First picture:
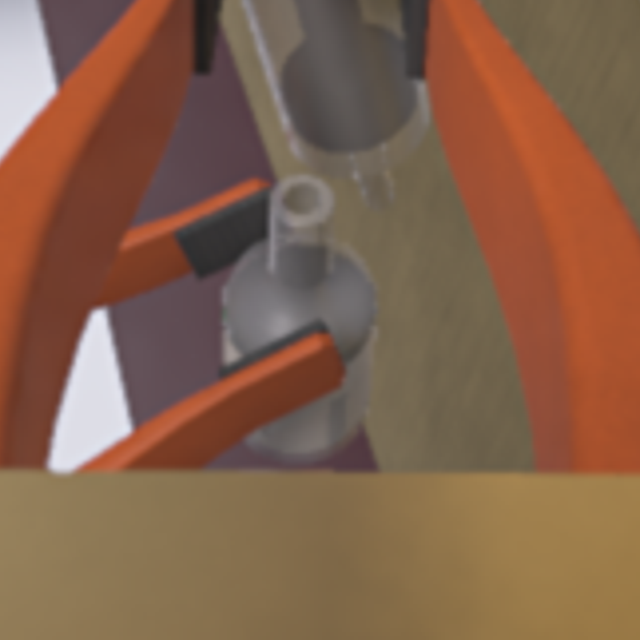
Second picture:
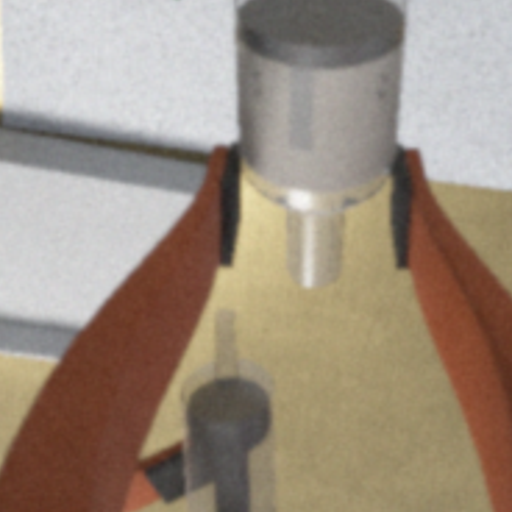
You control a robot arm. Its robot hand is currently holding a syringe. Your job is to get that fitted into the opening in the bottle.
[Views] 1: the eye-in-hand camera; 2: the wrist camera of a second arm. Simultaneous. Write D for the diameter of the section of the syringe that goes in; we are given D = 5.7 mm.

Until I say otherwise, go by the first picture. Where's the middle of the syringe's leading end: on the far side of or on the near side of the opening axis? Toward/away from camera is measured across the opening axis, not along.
near side

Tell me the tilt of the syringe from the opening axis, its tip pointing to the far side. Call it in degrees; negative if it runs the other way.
3.4

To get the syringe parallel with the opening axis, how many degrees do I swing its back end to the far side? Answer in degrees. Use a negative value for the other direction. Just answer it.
3.4

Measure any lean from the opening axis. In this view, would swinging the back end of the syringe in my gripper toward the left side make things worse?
Yes

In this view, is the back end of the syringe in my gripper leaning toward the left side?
Yes
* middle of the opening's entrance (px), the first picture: [302, 198]
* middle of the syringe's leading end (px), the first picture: [379, 199]
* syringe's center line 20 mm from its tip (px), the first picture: [358, 120]
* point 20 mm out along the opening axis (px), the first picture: [303, 122]
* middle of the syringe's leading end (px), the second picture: [224, 314]
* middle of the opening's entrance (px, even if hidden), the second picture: [314, 267]
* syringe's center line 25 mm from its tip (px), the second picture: [228, 404]
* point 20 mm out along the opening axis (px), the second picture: [312, 334]
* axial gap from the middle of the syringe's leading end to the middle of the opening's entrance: 21 mm
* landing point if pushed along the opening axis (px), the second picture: [220, 245]
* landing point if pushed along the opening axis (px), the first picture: [373, 278]

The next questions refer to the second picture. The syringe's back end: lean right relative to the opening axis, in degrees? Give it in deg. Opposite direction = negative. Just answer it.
0.5

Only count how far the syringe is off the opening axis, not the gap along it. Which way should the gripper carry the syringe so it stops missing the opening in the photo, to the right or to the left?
It should carry it to the right.

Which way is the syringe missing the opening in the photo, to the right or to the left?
It's missing it to the left.
